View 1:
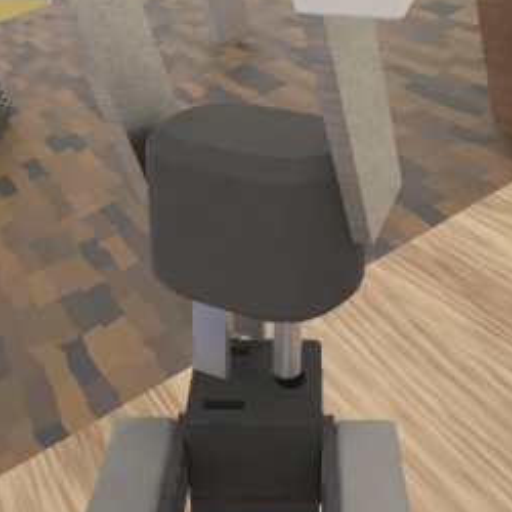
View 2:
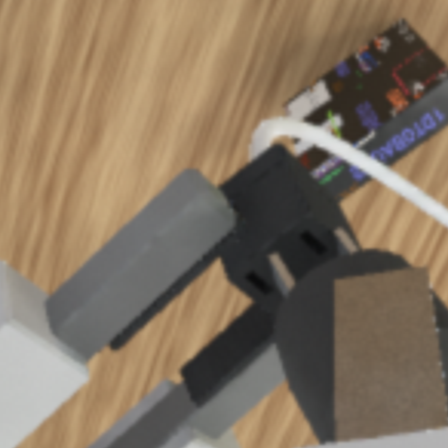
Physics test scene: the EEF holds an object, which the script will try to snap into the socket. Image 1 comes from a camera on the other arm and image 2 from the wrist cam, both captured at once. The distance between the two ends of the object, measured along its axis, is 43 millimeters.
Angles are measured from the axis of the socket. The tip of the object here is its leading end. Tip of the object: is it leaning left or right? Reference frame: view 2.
Left.
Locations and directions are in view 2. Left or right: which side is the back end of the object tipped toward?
Right
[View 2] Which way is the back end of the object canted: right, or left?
It's canted right.
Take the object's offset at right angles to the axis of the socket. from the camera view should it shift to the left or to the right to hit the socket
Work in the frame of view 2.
to the left
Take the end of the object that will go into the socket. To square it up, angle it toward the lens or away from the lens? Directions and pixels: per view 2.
Toward the lens
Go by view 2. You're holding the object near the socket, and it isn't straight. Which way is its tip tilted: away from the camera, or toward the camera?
away
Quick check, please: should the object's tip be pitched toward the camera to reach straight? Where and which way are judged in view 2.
Yes
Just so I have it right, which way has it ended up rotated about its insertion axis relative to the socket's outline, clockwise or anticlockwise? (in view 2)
Clockwise
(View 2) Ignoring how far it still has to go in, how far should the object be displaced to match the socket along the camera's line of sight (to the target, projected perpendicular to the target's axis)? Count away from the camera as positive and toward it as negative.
+0.8 mm
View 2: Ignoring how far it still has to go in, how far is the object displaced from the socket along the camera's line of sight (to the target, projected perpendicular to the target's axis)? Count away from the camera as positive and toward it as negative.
-0.8 mm
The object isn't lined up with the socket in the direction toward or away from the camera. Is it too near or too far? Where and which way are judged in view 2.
Too near
